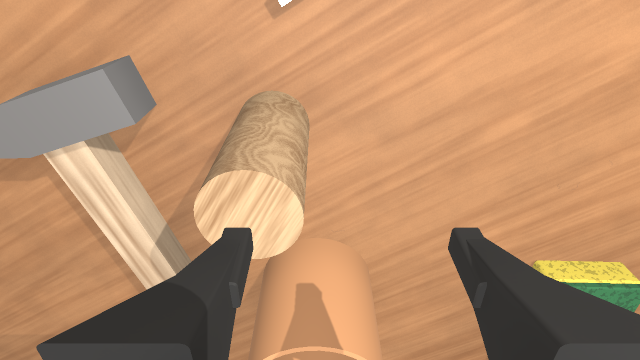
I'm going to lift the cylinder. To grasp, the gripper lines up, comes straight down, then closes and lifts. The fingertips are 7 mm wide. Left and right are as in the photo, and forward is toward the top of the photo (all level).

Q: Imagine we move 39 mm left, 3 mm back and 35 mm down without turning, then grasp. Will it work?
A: Yes.

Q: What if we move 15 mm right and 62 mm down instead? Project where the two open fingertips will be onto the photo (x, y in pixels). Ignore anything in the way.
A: [305, 154] and [442, 154]

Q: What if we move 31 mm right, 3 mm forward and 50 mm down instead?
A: [340, 158] and [488, 158]

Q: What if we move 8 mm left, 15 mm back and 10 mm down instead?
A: [238, 252] and [412, 252]

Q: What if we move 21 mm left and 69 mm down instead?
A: [231, 147] and [364, 147]
